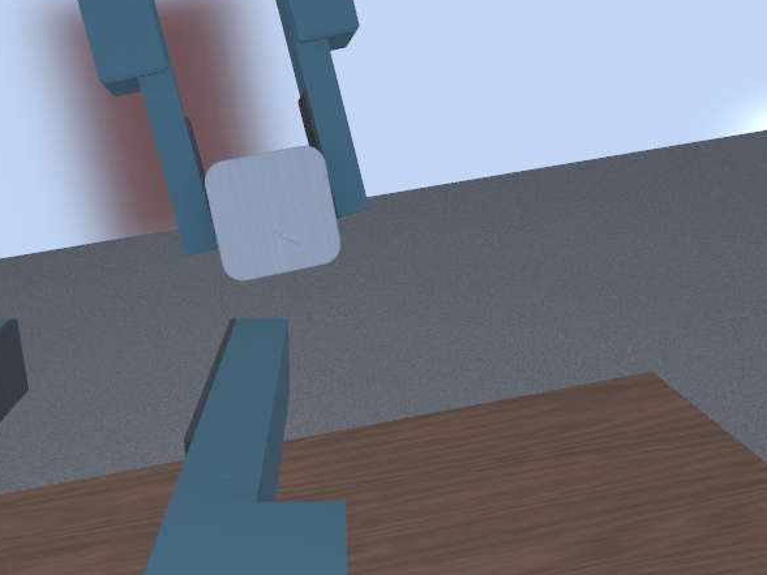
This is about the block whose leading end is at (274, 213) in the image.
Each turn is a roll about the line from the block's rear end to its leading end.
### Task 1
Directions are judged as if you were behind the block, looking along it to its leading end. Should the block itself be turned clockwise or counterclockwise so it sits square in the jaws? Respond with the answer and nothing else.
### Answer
clockwise
